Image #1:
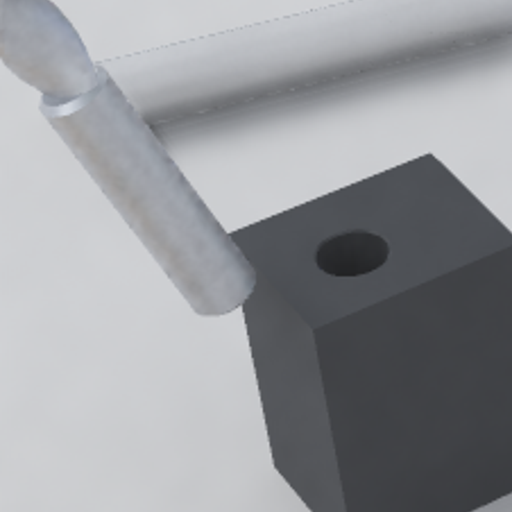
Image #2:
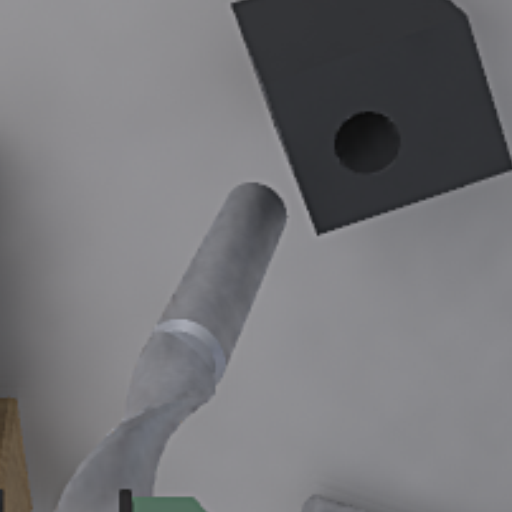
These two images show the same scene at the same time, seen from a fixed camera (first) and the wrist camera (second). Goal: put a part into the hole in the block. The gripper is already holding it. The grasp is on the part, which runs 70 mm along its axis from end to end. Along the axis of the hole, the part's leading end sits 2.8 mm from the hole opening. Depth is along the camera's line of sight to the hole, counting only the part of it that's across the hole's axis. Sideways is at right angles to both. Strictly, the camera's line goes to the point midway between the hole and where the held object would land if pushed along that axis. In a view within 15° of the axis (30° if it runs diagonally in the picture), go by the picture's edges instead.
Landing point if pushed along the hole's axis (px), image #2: [253, 198]
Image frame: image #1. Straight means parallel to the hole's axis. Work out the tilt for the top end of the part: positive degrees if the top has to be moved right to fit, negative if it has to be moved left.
+20°
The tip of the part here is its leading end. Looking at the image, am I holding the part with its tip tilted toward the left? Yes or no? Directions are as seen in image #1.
No
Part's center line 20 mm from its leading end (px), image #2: [214, 296]
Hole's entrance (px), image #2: [368, 143]
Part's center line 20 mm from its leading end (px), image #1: [129, 164]
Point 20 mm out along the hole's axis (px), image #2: [415, 223]
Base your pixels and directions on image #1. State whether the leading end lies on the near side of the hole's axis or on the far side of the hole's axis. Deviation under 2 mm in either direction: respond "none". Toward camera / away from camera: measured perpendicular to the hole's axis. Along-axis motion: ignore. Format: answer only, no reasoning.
Near side
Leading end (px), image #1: [227, 294]
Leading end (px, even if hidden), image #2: [257, 209]
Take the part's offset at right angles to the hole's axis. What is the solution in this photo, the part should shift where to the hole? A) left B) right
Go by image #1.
B
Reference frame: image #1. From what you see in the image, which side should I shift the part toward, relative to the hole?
The right
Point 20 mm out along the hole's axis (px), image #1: [327, 104]
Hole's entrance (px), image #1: [352, 252]
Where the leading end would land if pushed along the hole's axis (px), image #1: [231, 315]
